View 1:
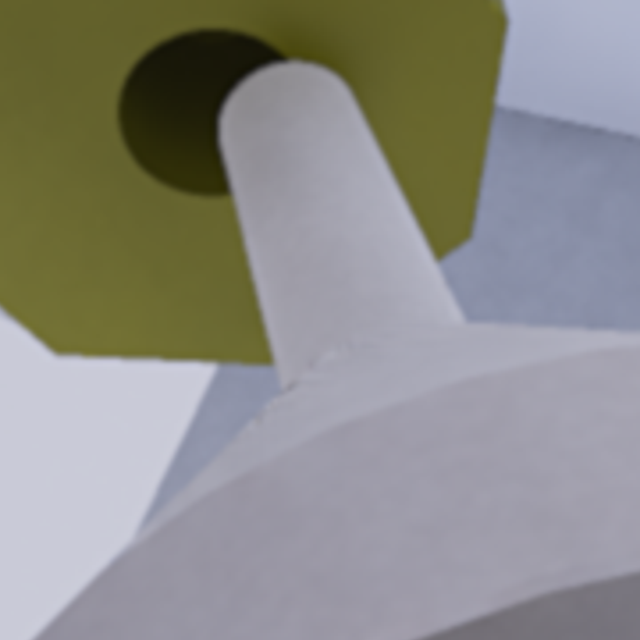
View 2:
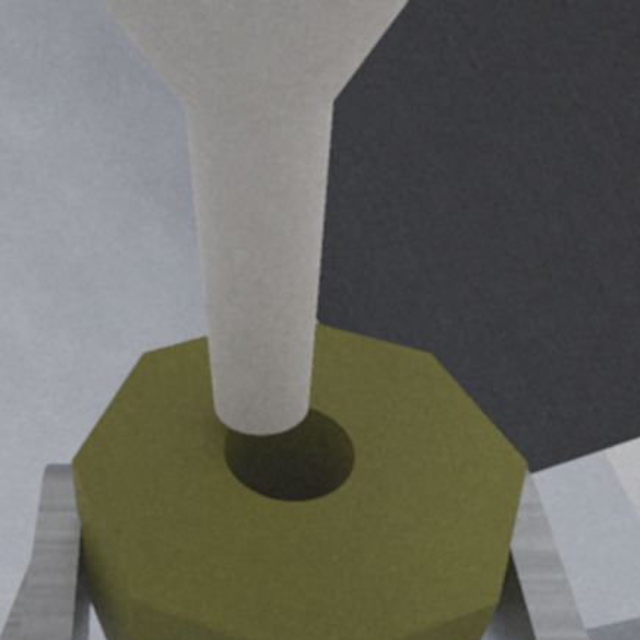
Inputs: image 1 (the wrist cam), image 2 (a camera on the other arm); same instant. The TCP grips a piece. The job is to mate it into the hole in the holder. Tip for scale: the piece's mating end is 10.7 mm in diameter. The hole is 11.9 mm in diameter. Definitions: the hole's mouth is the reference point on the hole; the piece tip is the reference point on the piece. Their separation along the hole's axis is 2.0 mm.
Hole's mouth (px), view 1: [213, 115]
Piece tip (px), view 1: [288, 125]
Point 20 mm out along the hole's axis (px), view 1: [224, 302]
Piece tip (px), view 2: [261, 404]
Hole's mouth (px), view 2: [288, 450]
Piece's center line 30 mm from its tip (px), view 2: [258, 75]
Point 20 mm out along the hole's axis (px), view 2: [312, 272]
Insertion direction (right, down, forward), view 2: [0.00, 0.69, 0.72]
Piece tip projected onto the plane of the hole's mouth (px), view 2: [259, 419]
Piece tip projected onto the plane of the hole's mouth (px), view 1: [286, 108]

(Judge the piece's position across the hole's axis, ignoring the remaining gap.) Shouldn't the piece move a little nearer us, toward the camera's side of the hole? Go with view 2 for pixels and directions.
Yes

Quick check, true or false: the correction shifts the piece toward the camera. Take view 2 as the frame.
True

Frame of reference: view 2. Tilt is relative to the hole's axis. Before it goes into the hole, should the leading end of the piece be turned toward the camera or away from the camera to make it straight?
away

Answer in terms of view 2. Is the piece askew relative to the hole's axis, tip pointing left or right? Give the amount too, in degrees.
Right, 5°

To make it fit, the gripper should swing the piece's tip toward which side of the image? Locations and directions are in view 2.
Left
